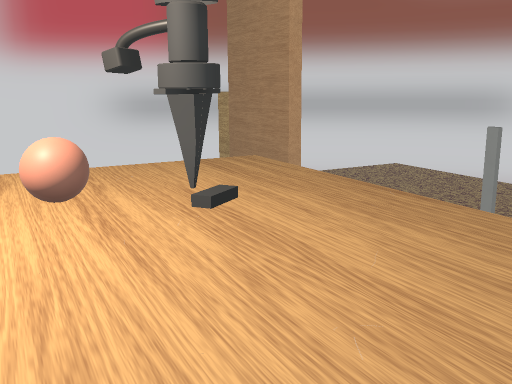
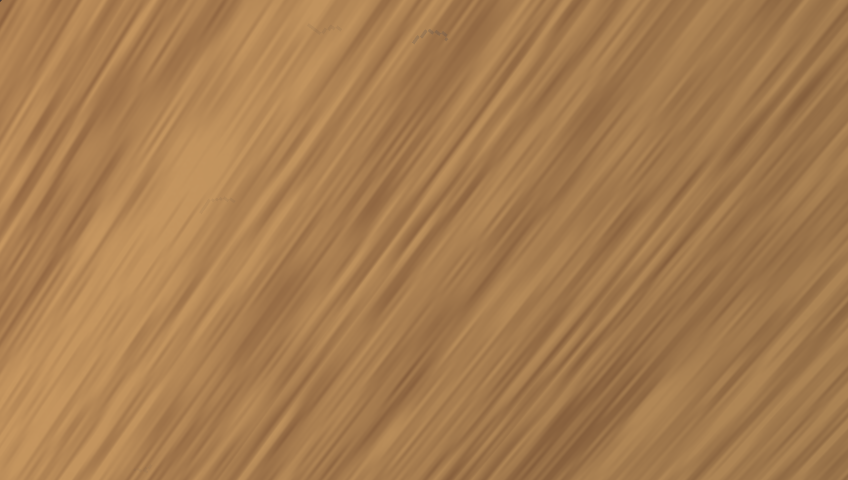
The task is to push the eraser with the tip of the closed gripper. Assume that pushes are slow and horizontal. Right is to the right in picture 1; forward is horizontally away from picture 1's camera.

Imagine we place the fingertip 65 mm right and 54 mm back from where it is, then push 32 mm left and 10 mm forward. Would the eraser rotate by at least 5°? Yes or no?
No
